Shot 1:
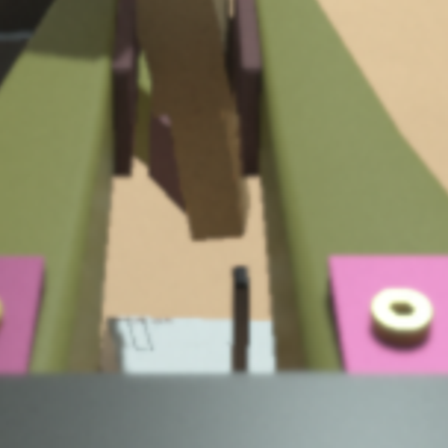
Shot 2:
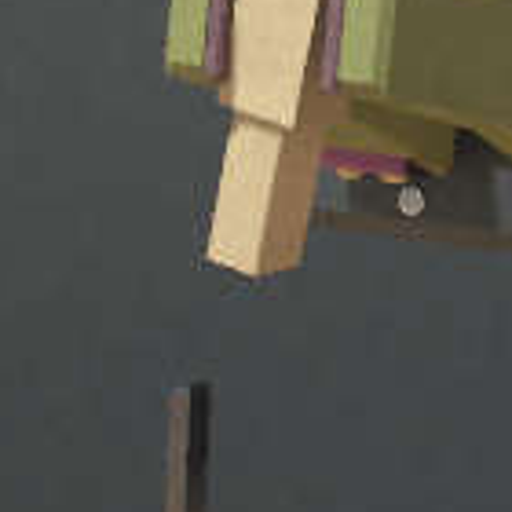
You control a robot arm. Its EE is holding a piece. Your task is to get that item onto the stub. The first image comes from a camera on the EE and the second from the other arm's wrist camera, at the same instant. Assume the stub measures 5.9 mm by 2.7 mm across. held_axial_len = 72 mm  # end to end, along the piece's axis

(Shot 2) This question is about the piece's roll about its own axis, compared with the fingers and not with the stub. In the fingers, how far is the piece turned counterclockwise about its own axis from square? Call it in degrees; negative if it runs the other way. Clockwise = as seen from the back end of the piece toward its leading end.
-8
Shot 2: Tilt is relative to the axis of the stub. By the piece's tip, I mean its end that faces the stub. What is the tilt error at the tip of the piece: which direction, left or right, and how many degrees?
Left, 8°
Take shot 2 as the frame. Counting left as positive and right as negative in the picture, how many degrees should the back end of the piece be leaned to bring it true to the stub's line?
8°
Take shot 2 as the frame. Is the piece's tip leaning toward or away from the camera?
It's leaning away from the camera.
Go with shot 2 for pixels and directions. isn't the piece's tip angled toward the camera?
no
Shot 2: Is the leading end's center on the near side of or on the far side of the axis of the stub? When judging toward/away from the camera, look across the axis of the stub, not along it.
Far side
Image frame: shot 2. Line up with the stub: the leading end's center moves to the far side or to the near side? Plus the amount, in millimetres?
Near side, 7 mm
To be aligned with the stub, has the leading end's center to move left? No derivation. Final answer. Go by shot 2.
Yes
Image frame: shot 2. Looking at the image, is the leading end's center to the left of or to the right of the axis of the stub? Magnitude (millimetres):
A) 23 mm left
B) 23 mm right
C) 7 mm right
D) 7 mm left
C
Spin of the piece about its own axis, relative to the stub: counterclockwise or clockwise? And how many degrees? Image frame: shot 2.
Clockwise, 8°
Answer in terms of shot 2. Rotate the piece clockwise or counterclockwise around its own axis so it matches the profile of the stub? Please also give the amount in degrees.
Counterclockwise, 8°
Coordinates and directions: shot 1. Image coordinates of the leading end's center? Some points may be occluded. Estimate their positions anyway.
(222, 222)
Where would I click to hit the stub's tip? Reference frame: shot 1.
(241, 273)
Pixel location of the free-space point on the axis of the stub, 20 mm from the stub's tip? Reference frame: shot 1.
(242, 154)
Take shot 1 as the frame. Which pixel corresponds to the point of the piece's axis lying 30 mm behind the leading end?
(186, 24)
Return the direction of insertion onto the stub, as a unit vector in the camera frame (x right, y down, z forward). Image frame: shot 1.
[0.00, 0.96, 0.29]
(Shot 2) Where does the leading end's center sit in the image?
(253, 263)
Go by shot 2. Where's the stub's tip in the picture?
(191, 382)
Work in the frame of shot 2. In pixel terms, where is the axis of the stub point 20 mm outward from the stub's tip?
(197, 223)
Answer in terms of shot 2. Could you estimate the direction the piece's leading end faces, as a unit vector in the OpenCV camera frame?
[-0.22, 0.90, 0.38]
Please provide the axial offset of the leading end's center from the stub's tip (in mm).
14 mm
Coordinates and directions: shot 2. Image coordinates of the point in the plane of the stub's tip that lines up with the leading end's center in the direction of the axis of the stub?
(247, 372)
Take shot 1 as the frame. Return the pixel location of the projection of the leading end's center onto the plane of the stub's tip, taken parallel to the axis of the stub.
(221, 309)
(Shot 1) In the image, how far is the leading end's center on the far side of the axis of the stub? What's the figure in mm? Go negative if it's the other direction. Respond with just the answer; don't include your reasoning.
-10
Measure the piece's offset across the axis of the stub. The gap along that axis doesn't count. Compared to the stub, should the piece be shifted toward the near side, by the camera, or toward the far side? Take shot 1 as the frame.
Toward the far side, 10 mm.
